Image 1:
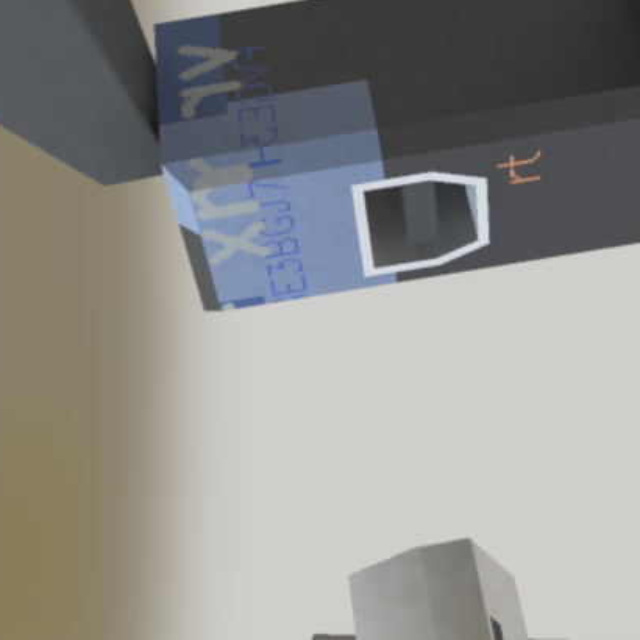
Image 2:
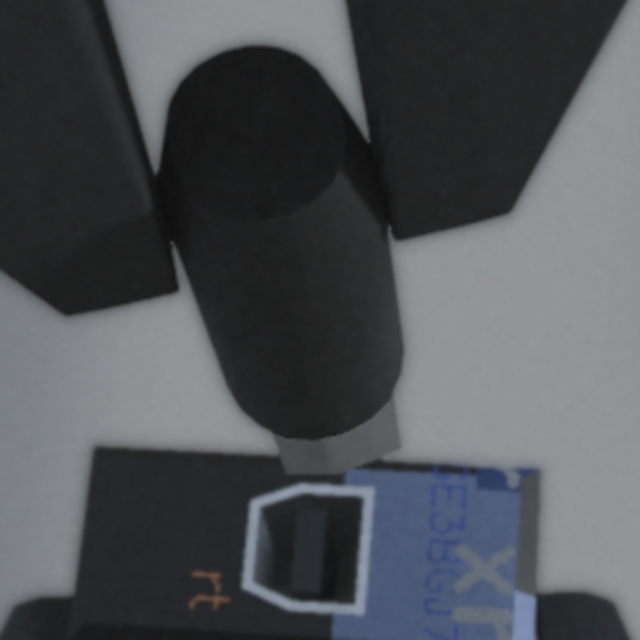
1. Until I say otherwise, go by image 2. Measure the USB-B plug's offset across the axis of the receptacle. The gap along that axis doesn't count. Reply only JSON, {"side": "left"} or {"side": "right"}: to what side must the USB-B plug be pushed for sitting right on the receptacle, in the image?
{"side": "left"}
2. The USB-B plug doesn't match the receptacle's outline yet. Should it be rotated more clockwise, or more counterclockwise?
It should be rotated more clockwise.
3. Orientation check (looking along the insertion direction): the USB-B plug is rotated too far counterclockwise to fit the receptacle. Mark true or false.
True
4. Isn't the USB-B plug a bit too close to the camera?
Yes
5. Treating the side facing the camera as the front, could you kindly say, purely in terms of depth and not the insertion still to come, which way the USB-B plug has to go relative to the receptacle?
Toward the back
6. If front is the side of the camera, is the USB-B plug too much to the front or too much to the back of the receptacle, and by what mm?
Too much to the front, 1 mm.
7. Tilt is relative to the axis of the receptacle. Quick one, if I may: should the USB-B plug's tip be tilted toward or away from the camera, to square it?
Toward
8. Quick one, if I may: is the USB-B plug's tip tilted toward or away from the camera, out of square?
Away
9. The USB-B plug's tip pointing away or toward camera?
away
